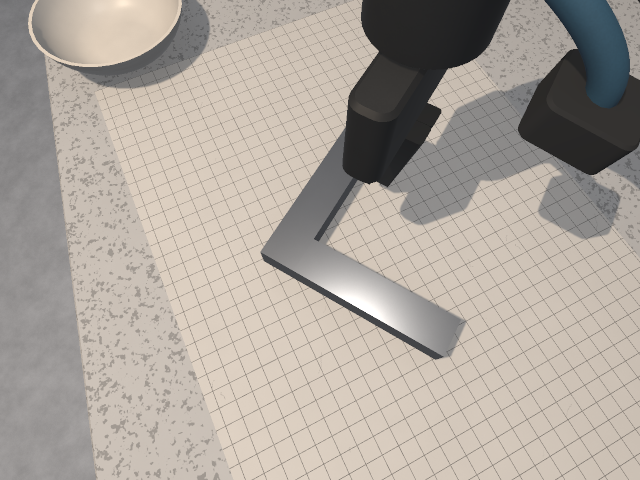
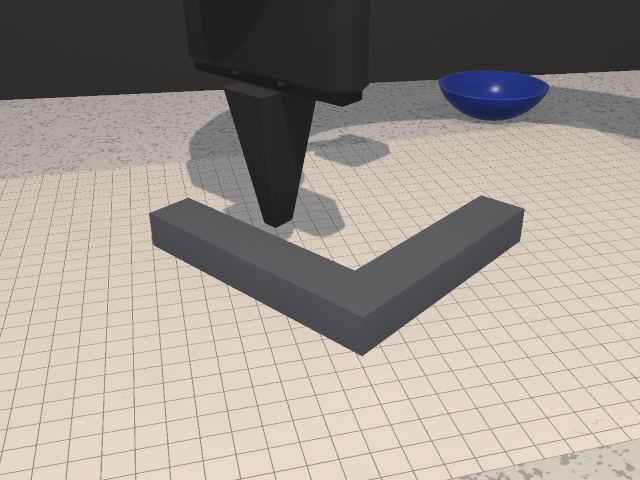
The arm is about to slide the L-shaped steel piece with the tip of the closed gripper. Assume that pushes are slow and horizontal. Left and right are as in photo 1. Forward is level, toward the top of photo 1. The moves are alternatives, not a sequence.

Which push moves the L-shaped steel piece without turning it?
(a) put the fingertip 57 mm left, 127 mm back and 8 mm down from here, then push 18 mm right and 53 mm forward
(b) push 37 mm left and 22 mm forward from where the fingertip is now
(a)

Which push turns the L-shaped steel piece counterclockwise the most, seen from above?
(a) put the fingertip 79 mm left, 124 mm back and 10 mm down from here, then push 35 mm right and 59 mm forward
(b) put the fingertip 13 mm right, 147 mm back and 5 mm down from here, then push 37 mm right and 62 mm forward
(b)

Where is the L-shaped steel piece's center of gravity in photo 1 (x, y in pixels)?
(347, 230)

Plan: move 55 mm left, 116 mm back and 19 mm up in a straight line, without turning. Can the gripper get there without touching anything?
Yes.

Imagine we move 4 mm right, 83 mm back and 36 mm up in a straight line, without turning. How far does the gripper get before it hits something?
All the way

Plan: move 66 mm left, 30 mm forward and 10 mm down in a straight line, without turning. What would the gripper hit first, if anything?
The L-shaped steel piece

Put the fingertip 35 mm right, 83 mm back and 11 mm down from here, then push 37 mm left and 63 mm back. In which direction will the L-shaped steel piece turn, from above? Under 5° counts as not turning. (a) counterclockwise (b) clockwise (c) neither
b

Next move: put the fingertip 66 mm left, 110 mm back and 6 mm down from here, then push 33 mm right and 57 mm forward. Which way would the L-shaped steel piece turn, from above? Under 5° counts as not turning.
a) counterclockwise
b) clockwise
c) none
c

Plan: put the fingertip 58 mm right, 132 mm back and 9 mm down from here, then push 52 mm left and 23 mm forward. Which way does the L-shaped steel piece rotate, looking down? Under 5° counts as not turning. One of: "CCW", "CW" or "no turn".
CW

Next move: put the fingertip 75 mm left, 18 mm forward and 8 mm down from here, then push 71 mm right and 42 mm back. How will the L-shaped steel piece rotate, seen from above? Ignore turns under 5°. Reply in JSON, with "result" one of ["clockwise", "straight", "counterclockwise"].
{"result": "clockwise"}

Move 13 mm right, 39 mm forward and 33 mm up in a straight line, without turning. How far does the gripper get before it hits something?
All the way

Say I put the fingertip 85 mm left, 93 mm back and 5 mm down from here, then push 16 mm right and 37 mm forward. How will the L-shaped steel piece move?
It slides, and turns clockwise by about 10° (seen from above).

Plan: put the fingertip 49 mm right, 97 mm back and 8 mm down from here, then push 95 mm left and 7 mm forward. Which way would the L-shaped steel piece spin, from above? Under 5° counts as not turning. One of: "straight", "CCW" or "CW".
CW

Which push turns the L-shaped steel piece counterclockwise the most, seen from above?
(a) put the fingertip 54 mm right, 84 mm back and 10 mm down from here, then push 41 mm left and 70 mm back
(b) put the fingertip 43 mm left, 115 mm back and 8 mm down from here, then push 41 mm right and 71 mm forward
(b)
